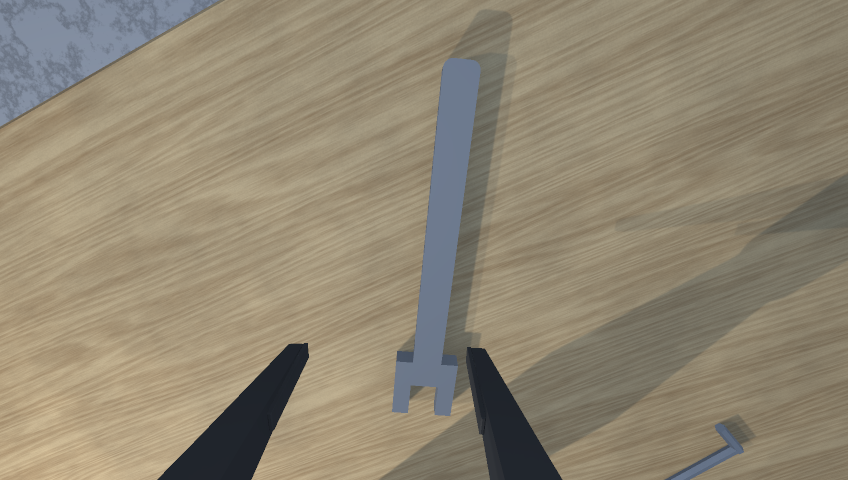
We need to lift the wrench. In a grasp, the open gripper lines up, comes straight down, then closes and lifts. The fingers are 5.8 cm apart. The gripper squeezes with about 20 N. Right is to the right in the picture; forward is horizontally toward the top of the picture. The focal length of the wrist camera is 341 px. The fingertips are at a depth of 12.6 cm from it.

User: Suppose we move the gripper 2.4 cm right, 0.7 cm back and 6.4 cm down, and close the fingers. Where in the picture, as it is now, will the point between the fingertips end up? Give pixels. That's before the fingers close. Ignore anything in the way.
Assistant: [442, 288]

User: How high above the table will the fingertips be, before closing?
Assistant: 1.7 cm

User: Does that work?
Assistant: No.
